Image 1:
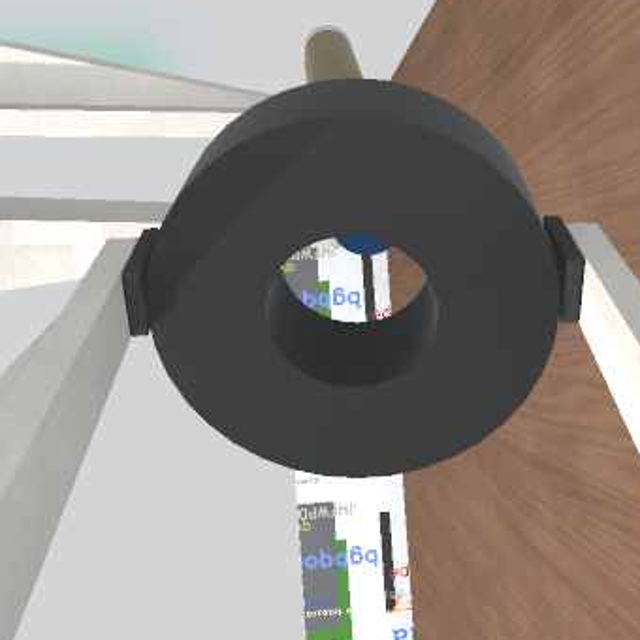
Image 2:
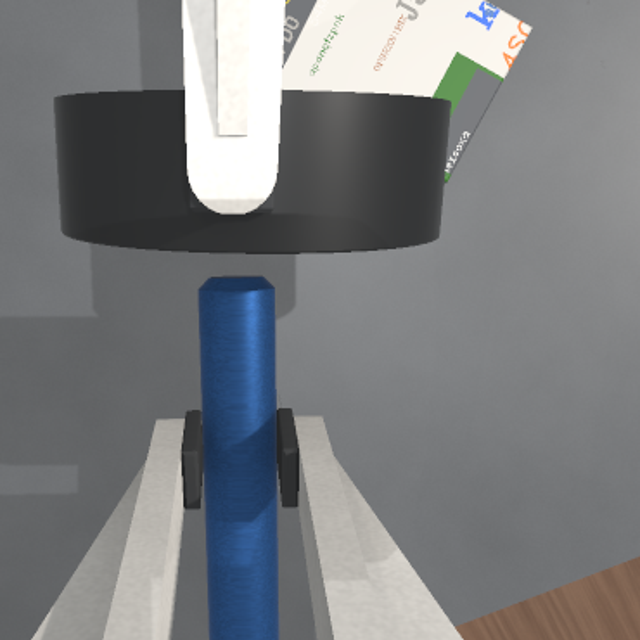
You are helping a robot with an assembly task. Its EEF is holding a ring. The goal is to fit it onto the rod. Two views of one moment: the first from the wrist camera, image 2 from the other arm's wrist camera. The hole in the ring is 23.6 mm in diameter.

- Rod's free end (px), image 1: [369, 225]
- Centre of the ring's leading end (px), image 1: [355, 256]
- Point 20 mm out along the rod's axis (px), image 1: [381, 278]
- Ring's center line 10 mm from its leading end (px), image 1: [353, 286]
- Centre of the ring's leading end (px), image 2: [249, 231]
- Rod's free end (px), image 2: [236, 276]
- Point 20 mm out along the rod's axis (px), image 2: [233, 143]
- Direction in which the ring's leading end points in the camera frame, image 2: [-0.01, 0.95, 0.32]
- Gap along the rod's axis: 6.9 mm
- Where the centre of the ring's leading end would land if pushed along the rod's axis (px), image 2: [250, 277]
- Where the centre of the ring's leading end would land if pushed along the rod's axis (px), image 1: [352, 239]

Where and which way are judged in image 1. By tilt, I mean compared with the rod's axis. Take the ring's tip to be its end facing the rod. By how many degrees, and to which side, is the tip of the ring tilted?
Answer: 6° to the right

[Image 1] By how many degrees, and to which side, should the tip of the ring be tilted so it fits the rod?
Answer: 6° to the left

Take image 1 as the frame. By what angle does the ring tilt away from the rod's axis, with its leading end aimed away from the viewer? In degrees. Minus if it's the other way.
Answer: -1

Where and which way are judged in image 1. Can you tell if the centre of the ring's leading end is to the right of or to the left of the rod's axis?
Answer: Left

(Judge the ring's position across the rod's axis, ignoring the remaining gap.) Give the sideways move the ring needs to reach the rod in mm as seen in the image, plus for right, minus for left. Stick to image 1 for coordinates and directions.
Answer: +3.1 mm

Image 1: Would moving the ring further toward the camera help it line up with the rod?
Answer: Yes

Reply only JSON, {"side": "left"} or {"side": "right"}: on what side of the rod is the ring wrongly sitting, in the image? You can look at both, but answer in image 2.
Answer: {"side": "right"}

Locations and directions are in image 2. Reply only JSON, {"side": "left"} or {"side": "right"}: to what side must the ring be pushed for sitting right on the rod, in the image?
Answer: {"side": "left"}
